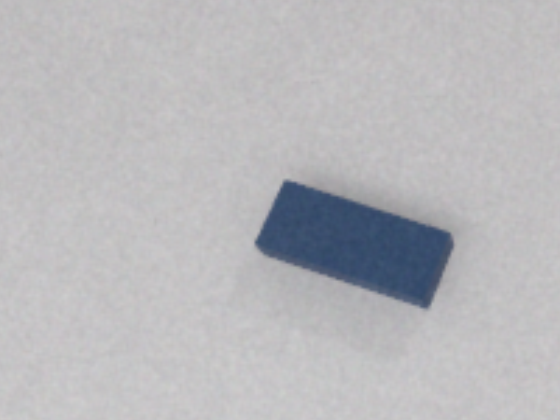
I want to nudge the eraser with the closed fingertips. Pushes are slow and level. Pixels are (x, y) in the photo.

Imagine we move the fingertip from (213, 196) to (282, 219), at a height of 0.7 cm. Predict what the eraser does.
It slides along with almost no turn.

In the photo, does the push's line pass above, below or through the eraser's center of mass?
Through it

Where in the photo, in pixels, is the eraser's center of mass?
(356, 244)

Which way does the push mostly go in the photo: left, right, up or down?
right
